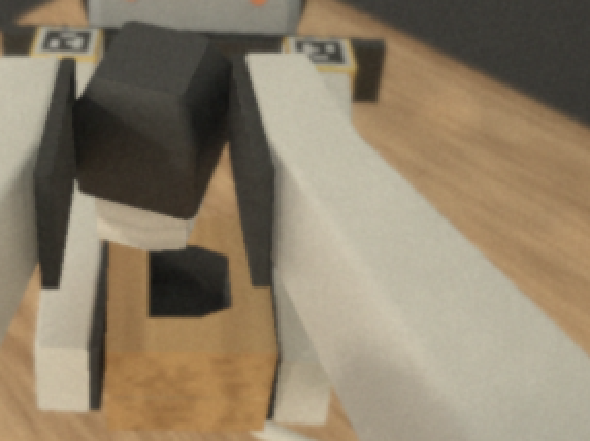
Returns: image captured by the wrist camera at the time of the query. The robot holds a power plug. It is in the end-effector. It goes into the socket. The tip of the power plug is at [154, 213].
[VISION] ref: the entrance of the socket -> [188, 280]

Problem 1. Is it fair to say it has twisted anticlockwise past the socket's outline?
No
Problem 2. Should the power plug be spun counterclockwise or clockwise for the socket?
Counterclockwise
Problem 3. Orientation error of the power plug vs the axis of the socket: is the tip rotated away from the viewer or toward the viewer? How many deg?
away, 2°
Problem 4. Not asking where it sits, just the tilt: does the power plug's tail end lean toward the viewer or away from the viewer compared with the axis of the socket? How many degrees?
toward, 2°
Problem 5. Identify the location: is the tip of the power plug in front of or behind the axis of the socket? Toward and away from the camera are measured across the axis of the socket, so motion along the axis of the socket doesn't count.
in front
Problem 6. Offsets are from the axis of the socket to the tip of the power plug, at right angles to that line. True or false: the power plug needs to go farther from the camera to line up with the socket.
True
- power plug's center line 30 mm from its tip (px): [153, 70]
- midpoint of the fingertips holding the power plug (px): [153, 104]
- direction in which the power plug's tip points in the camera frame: [0.01, 0.72, 0.69]
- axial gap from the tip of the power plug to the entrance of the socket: 16.7 mm
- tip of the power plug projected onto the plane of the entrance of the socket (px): [152, 281]
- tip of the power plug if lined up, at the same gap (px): [194, 212]
